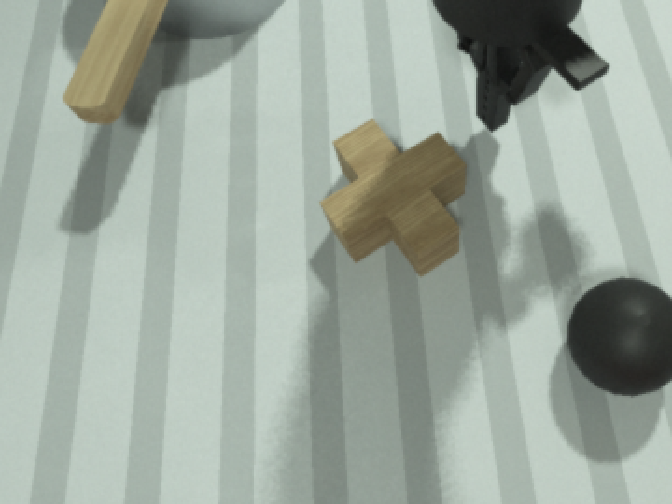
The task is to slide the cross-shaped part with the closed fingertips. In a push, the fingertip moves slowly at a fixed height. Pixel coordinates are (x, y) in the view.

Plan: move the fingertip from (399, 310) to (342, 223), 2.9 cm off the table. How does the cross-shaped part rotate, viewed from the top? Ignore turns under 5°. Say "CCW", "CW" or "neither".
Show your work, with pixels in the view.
In the view, it goes mostly up.
The center of mass is at (396, 197). Projected to the push's height, it's at (394, 186).
The push's line passes left of the center of mass.
Pushing up, left of the center of mass, turns it clockwise.
Answer: CW
